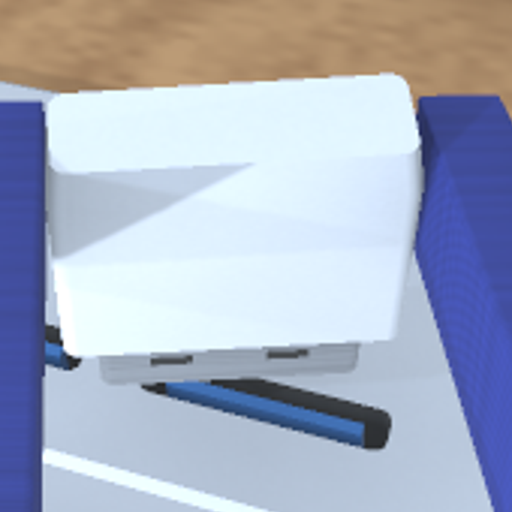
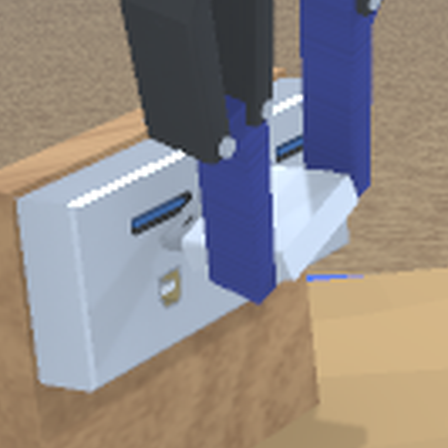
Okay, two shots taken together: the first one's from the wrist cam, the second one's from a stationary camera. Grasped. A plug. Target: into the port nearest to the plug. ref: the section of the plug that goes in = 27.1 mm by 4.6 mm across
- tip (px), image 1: [227, 360]
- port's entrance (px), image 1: [262, 400]
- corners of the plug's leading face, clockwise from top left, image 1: [99, 348], [352, 334], [358, 373], [100, 387]
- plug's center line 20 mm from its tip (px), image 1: [228, 257]
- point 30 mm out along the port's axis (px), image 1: [247, 238]
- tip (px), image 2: [188, 212]
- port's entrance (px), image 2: [161, 213]
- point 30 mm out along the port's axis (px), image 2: [260, 222]
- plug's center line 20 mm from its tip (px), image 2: [250, 219]
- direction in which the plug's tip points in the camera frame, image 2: [-0.68, -0.06, 0.73]
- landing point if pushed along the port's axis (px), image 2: [170, 210]
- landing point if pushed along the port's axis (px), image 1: [230, 389]
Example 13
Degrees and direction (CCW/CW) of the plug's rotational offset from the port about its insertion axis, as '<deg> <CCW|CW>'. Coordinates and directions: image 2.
22 CCW
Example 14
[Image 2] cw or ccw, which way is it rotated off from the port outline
ccw
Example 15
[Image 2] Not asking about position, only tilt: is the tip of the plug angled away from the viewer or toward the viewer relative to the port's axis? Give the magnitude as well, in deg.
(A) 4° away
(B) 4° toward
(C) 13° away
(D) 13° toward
A
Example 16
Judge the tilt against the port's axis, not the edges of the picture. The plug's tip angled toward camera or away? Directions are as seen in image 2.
away
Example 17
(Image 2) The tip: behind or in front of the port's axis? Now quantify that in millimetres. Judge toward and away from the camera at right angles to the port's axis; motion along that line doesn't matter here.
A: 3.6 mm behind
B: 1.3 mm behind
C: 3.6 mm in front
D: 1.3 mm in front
A
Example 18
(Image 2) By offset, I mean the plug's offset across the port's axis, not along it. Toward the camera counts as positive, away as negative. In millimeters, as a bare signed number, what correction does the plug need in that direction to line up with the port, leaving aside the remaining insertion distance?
3.6
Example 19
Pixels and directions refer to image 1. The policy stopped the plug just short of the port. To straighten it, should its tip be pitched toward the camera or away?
Its tip should be pitched toward the camera.
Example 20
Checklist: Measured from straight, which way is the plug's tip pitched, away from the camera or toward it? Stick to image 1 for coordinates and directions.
The tip is pitched 2° away from the camera.
